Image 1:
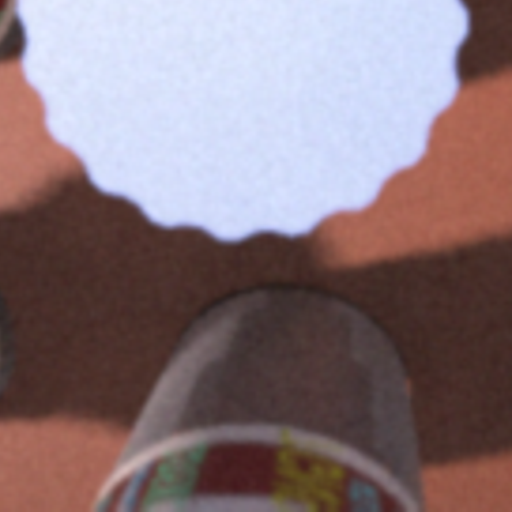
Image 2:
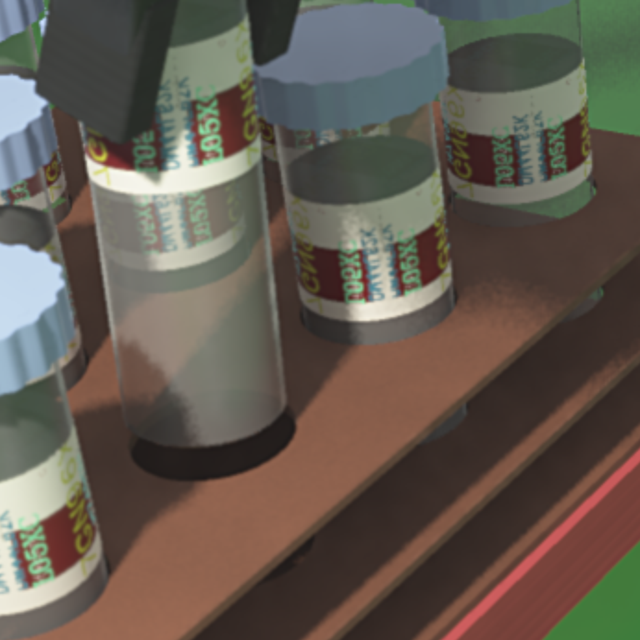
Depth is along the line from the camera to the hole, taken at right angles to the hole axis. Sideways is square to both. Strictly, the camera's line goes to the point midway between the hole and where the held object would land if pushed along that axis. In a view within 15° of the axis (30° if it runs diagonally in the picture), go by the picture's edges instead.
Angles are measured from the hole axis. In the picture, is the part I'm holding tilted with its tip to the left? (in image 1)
Yes

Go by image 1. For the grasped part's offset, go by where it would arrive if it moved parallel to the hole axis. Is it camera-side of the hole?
Yes.
